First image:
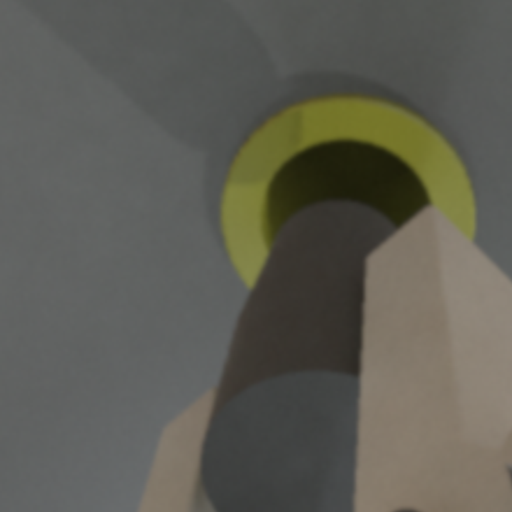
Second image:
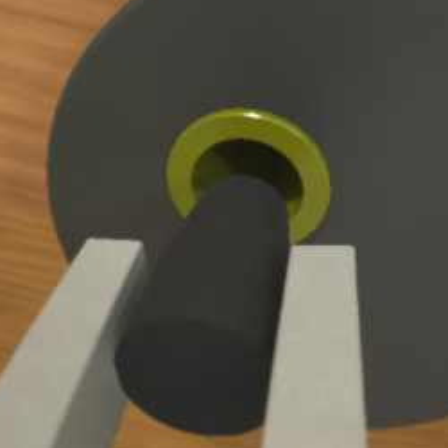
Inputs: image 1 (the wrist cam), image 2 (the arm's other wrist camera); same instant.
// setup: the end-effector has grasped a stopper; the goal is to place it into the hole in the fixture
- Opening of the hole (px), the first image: (346, 222)
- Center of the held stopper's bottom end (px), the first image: (339, 262)
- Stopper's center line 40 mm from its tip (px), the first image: (322, 449)
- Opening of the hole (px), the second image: (246, 188)
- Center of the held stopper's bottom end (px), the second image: (243, 214)
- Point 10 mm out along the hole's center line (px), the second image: (237, 217)
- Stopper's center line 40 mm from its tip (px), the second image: (202, 364)
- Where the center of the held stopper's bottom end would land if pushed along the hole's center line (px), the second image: (251, 185)
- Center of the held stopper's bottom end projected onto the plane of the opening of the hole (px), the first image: (344, 231)

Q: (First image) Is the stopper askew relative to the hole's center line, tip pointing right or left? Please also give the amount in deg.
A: Left, 2 deg

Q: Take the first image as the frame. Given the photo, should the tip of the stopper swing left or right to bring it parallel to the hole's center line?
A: Right

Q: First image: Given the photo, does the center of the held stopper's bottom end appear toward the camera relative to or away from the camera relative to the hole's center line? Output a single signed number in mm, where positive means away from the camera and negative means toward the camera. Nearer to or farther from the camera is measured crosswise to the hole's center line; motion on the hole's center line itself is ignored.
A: 1

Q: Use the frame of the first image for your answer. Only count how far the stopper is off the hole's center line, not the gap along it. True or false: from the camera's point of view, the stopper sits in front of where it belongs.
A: False

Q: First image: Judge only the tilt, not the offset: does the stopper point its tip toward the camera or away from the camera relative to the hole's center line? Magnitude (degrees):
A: Toward, 4 deg

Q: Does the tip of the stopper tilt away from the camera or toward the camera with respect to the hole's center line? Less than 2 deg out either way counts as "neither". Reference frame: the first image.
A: Toward

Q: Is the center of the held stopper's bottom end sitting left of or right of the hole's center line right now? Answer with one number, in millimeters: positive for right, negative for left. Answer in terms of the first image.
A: 0
